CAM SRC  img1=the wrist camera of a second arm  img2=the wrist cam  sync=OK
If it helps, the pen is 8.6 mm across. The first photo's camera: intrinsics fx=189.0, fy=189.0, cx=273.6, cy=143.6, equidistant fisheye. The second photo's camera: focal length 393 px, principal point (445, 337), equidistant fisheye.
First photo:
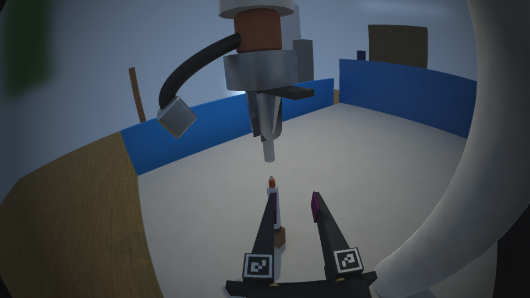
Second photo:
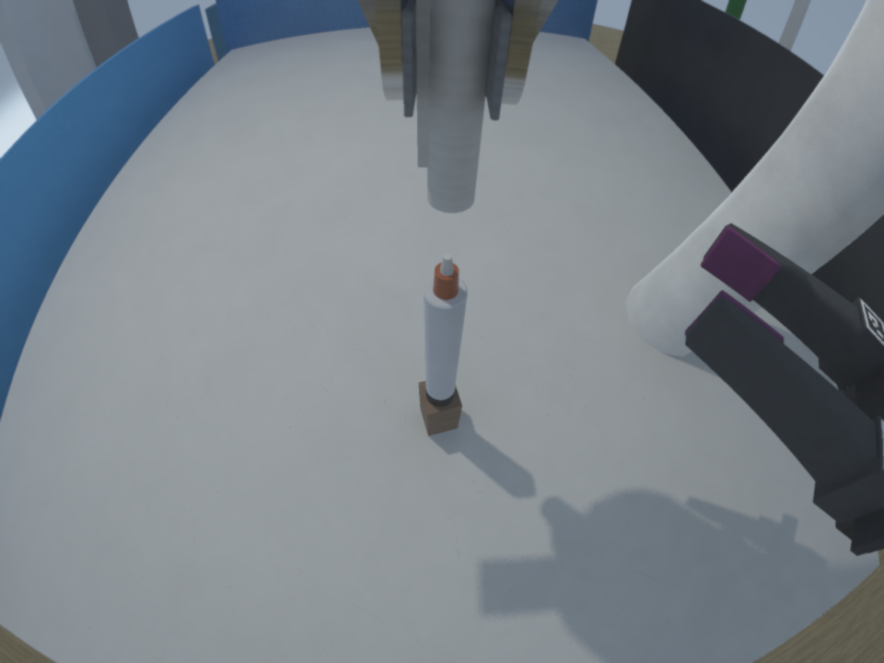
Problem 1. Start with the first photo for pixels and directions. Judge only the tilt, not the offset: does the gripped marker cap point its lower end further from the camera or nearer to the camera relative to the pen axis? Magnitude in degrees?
0 deg
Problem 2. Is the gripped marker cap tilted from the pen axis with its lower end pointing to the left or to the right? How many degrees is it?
0 deg
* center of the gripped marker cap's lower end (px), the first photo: (269, 159)
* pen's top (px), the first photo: (271, 175)
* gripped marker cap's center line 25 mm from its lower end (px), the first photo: (267, 140)
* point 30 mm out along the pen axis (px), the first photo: (269, 154)
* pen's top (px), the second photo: (447, 256)
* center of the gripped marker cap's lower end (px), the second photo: (450, 198)
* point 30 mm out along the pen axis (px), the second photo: (452, 174)
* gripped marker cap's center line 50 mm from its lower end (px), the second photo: (461, 3)
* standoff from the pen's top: 22.3 mm
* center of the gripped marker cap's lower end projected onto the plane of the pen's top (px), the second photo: (447, 256)
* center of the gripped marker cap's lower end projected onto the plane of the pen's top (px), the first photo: (271, 175)
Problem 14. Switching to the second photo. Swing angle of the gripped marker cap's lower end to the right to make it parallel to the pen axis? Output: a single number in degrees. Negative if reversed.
0
